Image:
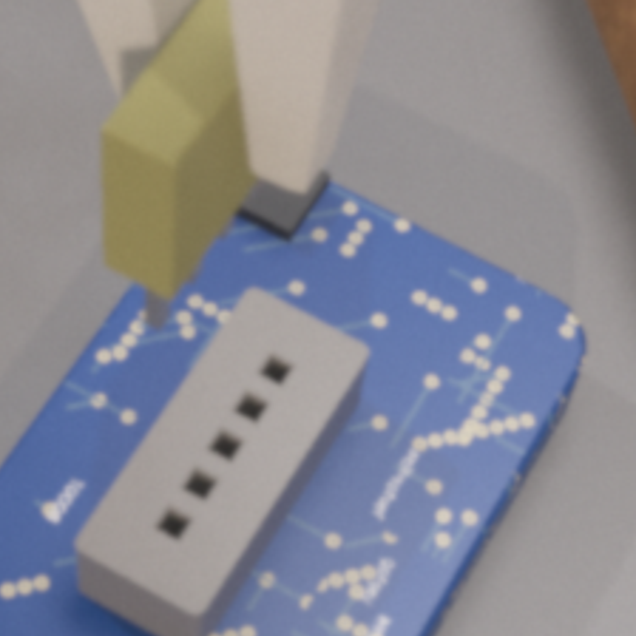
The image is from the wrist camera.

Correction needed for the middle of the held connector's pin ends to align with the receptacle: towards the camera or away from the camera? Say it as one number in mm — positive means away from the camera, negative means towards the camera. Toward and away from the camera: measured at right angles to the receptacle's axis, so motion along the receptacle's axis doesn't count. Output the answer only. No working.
2.6

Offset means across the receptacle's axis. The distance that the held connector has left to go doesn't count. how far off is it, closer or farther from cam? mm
closer, 2.6 mm

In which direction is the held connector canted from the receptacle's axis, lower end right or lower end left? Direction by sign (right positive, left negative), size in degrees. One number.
0
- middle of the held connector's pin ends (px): x=221, y=229
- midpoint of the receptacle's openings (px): x=226, y=444
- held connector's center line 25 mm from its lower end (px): x=232, y=45
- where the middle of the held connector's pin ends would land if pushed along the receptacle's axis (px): x=206, y=466
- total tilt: 1°
